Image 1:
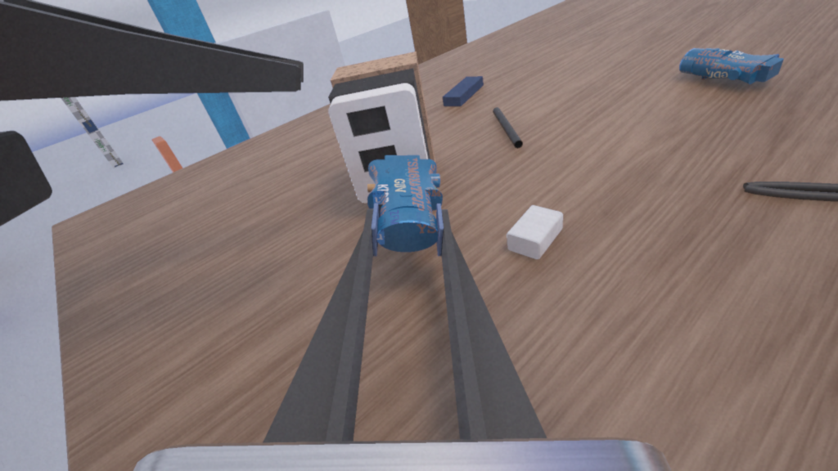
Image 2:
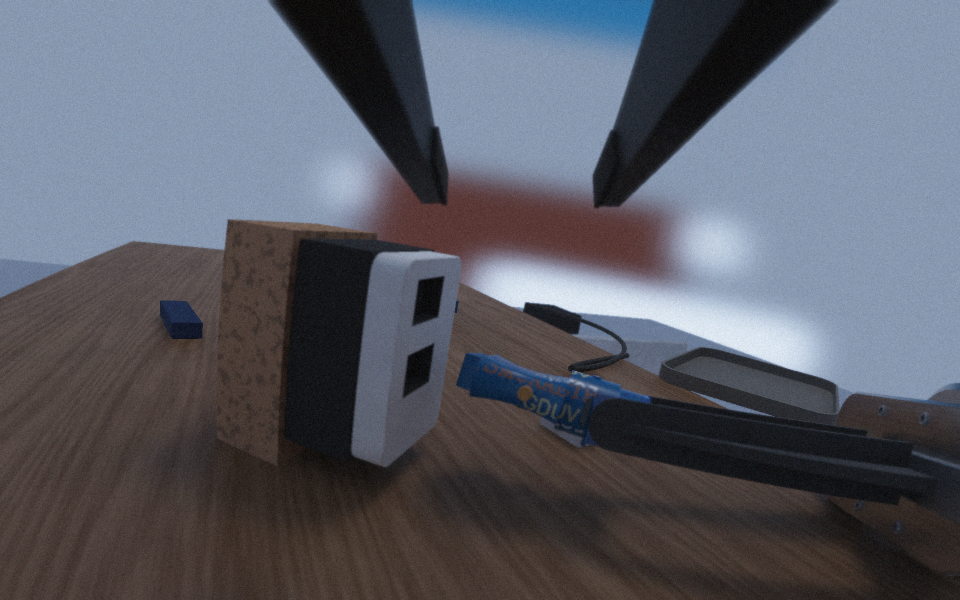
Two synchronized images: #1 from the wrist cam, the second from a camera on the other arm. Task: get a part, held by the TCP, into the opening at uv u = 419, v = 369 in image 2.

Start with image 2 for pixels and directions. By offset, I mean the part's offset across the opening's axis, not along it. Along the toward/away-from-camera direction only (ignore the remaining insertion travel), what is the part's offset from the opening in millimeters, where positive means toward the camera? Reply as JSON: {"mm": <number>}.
{"mm": -14.7}
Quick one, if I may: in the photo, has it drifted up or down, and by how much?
Up, 4.8 mm
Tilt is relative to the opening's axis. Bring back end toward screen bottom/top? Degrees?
Toward screen top, 5°
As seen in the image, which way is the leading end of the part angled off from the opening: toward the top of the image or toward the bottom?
top
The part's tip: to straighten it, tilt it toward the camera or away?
Away, by 4°.
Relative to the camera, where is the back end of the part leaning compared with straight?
Away from the camera
